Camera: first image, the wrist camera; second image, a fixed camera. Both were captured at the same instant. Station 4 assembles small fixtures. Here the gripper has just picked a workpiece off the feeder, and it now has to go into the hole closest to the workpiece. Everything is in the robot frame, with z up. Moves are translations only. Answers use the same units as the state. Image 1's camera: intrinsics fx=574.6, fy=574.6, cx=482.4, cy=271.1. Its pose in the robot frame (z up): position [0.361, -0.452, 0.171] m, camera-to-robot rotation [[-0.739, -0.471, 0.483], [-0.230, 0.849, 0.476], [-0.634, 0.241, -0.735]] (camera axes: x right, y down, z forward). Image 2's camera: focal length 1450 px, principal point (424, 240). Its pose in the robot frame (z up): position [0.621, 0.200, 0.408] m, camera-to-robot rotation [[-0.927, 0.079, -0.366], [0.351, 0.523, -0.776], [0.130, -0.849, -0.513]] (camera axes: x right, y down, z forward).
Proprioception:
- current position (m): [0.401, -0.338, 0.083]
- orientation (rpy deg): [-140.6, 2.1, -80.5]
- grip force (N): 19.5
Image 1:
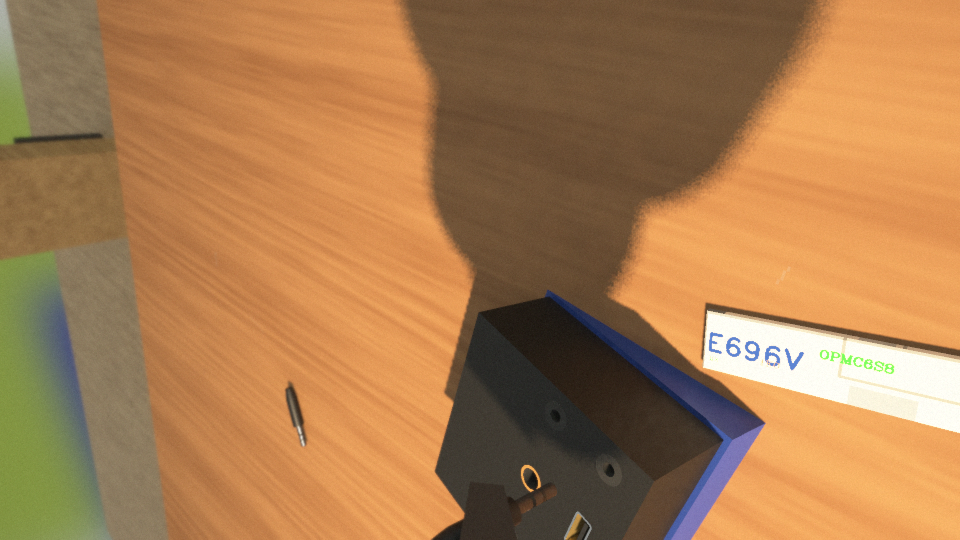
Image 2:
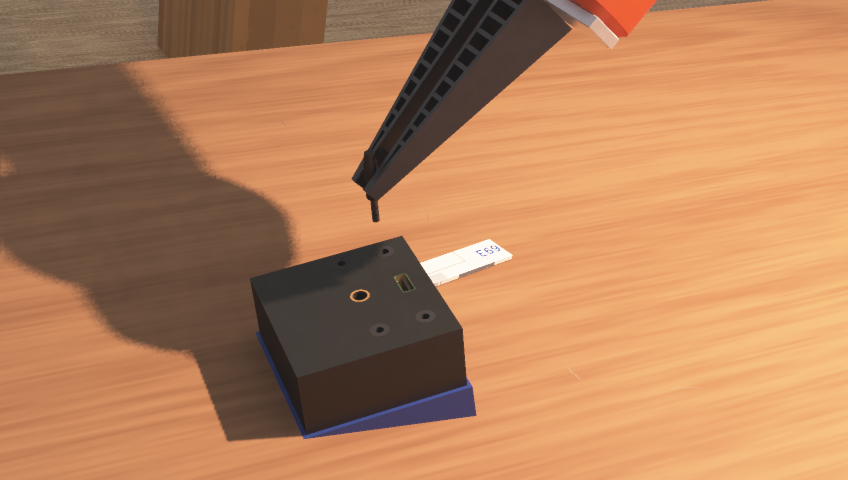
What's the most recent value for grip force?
19.5 N
